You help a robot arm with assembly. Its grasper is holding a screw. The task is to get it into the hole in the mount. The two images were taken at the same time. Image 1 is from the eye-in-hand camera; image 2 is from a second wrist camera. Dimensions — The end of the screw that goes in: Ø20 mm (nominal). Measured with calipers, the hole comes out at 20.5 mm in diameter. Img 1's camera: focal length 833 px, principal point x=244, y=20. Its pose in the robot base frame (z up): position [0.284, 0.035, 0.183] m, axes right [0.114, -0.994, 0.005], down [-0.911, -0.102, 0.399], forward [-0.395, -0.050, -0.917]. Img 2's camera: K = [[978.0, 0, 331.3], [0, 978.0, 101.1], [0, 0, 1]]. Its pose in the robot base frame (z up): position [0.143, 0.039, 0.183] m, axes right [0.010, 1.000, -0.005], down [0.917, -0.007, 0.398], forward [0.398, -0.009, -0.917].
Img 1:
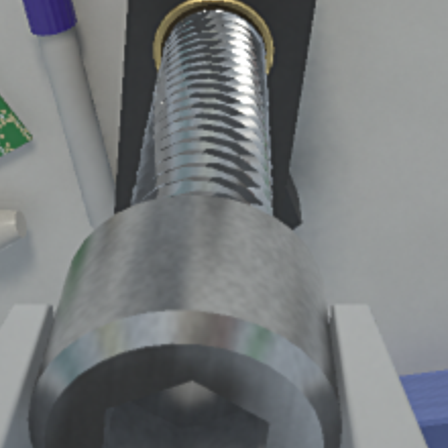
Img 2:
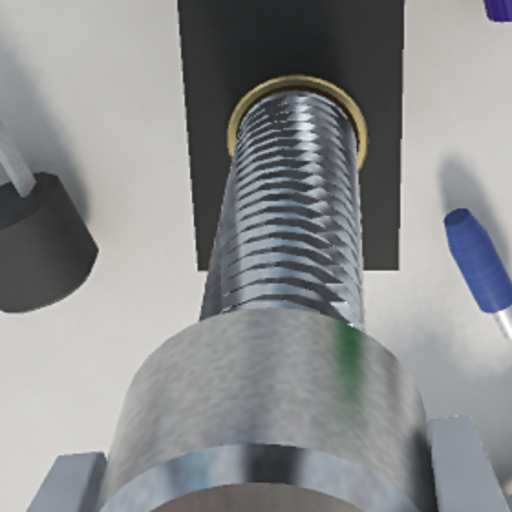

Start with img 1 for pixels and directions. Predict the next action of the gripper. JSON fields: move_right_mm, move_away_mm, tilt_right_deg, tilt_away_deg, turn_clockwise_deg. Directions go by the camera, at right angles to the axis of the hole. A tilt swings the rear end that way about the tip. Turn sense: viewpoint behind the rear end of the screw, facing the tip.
{"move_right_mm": -0.2, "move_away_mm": -0.1, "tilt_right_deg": 0, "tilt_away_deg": 0, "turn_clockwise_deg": 0}
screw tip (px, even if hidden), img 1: x=214, y=54
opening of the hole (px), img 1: x=213, y=53
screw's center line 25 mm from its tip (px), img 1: x=209, y=120
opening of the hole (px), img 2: x=297, y=142
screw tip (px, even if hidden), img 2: x=296, y=142
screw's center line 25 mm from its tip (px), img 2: x=290, y=219
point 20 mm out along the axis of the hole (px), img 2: x=292, y=202
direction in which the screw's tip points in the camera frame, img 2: [0.00, -0.40, 0.92]
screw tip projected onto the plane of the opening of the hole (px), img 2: x=296, y=141
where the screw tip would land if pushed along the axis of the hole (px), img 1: x=214, y=53
